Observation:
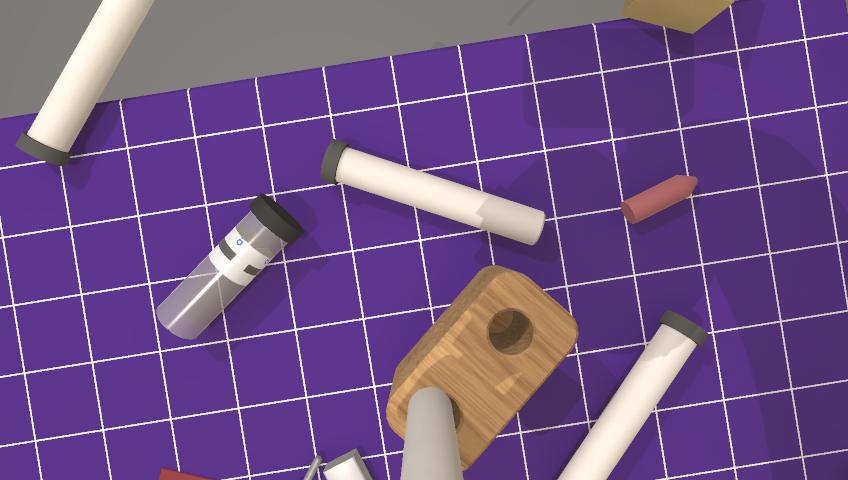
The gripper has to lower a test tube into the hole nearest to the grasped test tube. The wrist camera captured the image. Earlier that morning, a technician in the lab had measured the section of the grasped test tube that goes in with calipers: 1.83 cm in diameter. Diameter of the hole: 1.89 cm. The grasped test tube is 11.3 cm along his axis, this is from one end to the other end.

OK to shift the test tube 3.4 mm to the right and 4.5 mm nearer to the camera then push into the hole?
Not yet. That move goes the wrong way. Move the test tube 3.4 mm to the right and 4.5 mm further from the camera. Then guide it straight in.
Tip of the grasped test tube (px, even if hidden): x=429, y=408
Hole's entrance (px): x=438, y=417
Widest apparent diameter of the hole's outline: 45 px
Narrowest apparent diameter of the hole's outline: 45 px
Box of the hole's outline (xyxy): [416, 394, 460, 439]
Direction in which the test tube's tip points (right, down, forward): [0.00, 0.00, 1.00]
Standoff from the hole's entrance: 1.7 mm
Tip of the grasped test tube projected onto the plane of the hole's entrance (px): x=429, y=407
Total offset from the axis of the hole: 5.6 mm
